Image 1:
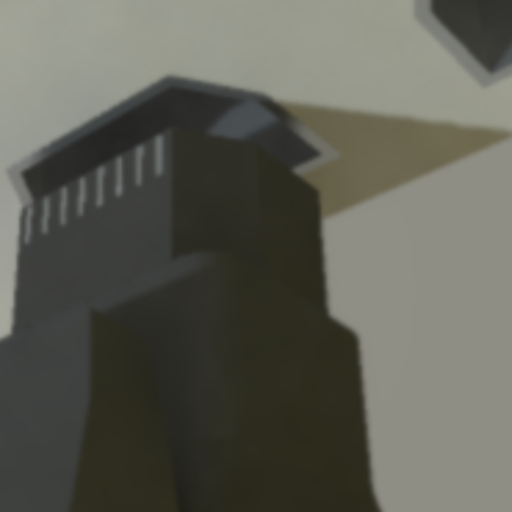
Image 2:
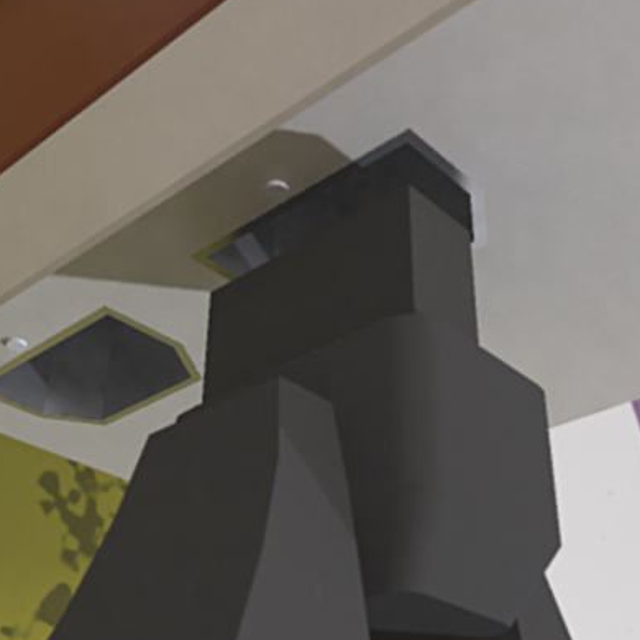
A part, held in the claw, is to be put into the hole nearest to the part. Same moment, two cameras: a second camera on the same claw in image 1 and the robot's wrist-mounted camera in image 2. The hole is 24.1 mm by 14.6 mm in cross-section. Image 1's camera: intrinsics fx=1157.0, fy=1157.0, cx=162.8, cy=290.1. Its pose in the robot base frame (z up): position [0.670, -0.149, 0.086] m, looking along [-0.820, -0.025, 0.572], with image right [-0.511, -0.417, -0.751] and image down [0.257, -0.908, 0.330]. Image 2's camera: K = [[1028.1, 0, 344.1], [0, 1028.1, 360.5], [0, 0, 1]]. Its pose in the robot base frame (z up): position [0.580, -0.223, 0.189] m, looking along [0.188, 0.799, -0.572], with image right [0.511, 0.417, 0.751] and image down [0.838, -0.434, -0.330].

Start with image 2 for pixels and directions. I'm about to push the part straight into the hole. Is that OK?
Yes. It's lined up and straight, so push it straight in.
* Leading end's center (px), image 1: (151, 205)
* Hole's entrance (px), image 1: (153, 171)
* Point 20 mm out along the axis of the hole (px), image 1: (151, 389)
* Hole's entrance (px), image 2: (353, 241)
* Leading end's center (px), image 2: (354, 274)
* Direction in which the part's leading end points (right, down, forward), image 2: [0.00, -0.87, 0.50]
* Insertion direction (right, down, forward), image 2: [0.00, -0.87, 0.50]
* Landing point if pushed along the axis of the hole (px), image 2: (354, 242)
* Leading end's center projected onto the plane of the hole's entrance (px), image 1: (152, 170)
